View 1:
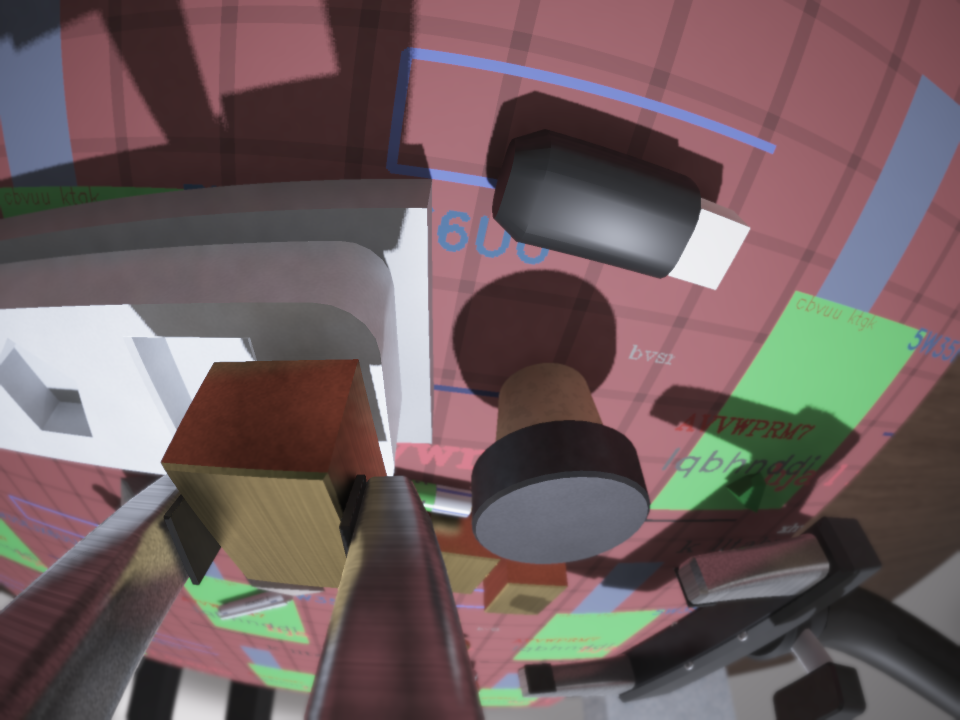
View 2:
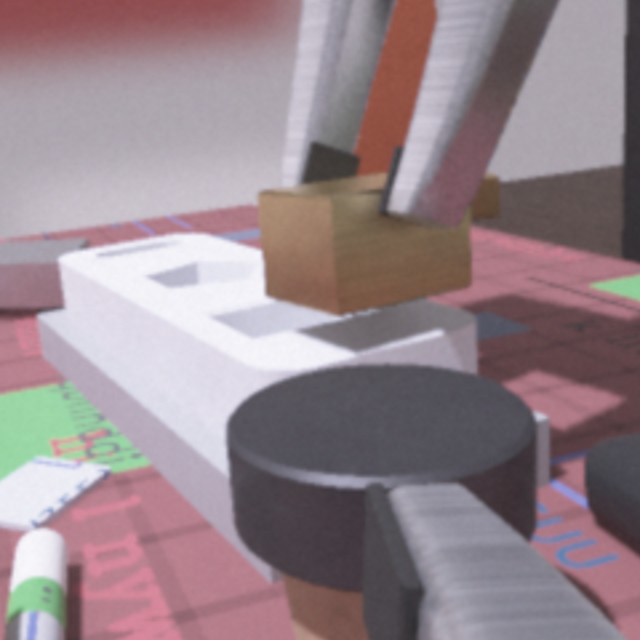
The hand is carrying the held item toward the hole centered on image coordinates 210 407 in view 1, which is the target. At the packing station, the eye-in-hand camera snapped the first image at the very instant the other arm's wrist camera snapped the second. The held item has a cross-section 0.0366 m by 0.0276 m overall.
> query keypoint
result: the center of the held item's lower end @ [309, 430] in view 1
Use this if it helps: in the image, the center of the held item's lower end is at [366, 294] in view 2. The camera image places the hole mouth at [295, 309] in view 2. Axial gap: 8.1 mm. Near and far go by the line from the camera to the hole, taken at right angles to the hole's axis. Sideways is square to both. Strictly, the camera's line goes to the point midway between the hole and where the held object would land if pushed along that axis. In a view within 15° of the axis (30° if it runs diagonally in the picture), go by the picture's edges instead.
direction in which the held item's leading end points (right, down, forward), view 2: [0.08, 0.98, 0.21]

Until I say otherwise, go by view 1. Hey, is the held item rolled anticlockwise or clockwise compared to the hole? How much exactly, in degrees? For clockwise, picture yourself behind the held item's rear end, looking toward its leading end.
4° anticlockwise

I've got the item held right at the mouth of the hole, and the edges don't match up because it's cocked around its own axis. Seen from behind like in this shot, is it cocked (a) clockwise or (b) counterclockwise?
b

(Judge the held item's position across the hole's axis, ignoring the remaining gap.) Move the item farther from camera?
Yes
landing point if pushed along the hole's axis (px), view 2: [368, 328]
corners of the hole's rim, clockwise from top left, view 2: [204, 312], [329, 285], [392, 305], [255, 337]

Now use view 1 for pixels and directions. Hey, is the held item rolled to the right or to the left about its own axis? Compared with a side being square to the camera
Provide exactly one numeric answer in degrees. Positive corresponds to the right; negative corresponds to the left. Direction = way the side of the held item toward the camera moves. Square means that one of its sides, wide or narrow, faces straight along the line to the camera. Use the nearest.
-27

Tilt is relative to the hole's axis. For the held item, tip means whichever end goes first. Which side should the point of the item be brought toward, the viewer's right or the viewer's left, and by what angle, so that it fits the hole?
The viewer's left, 2°
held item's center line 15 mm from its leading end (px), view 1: [289, 492]
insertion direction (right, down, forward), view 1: [-0.02, -0.66, 0.75]

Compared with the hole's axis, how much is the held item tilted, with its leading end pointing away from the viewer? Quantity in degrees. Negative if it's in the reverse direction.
1
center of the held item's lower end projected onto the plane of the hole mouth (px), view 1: [317, 400]
